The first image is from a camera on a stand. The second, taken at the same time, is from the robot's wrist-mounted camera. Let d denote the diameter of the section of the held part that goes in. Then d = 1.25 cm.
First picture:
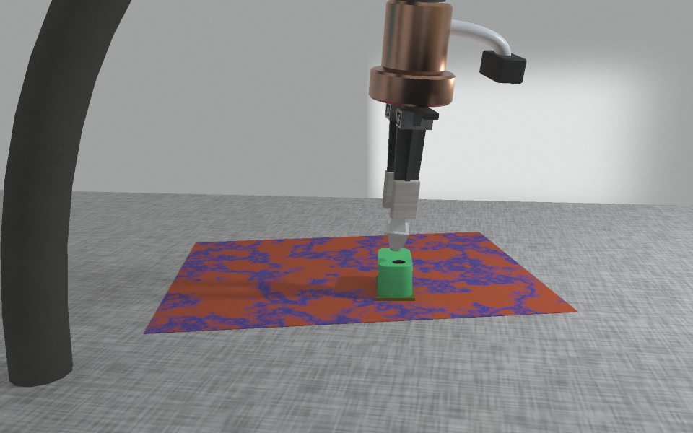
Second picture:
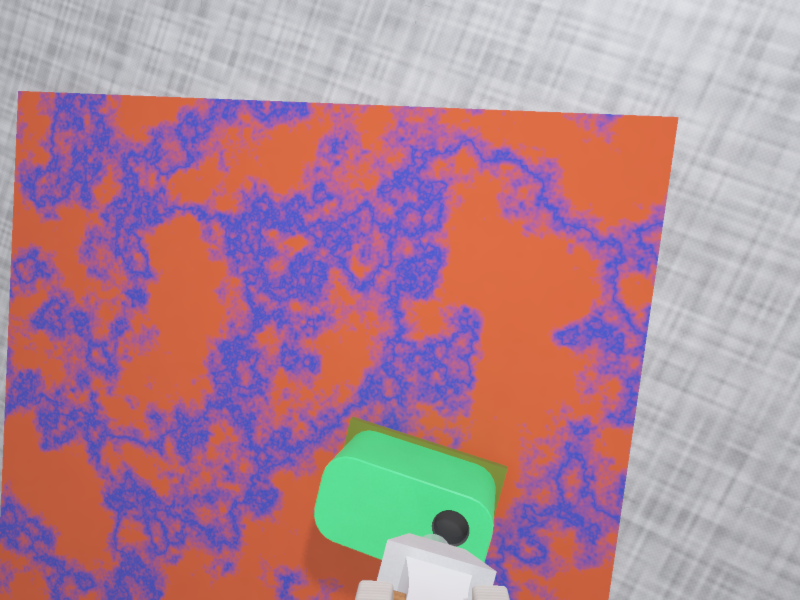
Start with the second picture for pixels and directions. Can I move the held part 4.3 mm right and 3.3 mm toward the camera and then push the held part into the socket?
No. Tilt the held part's back end 7.5 deg left and 4.8 deg away from the camera, pivoting on its tip. Then make that move, and guide it straight in.
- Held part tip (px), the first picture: (395, 249)
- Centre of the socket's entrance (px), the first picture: (398, 261)
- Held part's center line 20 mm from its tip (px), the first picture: (397, 231)
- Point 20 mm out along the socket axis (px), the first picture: (398, 243)
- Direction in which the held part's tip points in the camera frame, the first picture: [-0.06, 0.93, 0.35]
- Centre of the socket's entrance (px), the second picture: (450, 528)
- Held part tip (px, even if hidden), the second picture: (432, 550)
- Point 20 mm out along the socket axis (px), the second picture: (443, 558)
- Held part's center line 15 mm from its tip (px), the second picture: (432, 574)
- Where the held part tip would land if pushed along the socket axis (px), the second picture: (437, 532)
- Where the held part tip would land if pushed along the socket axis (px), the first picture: (395, 260)
